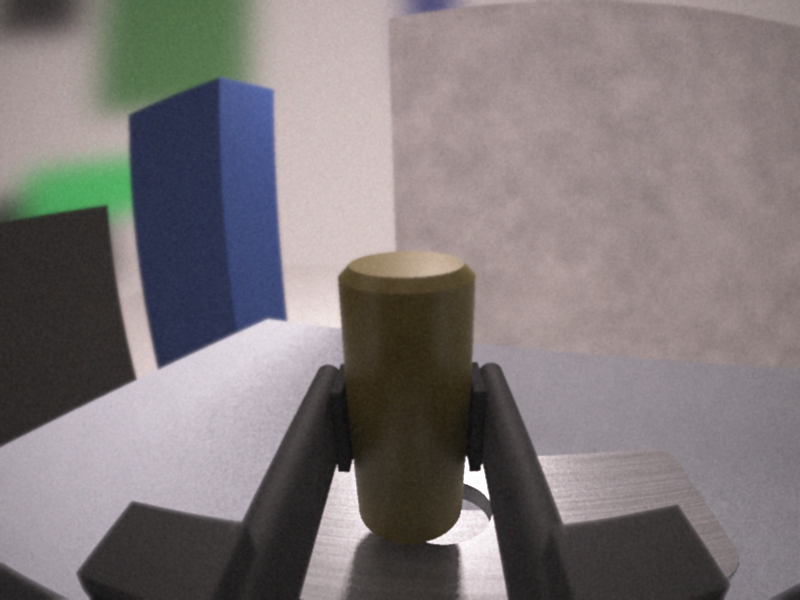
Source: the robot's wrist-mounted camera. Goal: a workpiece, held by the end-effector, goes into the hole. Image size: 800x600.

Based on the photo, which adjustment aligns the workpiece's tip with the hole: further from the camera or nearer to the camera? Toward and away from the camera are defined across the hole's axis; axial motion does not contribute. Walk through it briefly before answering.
Bottom at (410, 511), hole at (443, 509)
Gap along the axis ≈ 4.9 mm
Pushed straight in, it lands at (410, 524)
Its miss has a component of 15.1 px nearer to the camera
Scale that way ≈ 2.71 px/mm
Offset = 15.1 / 2.71 = 5.6 mm
Answer: further
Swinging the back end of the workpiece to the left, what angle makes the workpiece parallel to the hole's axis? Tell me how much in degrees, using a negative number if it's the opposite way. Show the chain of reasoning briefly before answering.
Bottom at (410, 511)
50 mm back along its center line: (407, 312)
If it were straight, that would be at (405, 308)
The difference has a component of 3.0 px to the right
At about 5.47 px/mm, that's 3.0 / 5.47 = 0.5 mm
Its back end leans asin(0.5 / 50) = 1° that way, so its bottom points to the left
Answer: 1
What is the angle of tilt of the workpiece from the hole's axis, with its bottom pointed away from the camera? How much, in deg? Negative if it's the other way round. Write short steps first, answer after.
If it were straight, the workpiece would be seen about 46° from end-on
It's seen about 43° from end-on
Its back end leans 46 - 43 = 3° nearer to the camera, so its bottom points further from the camera
Answer: 3
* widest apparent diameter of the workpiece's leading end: 84 px
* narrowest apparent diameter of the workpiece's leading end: 59 px
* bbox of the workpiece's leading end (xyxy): [368, 483, 452, 542]
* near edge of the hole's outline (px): (445, 544)
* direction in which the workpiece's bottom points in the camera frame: [0.02, 0.95, 0.31]
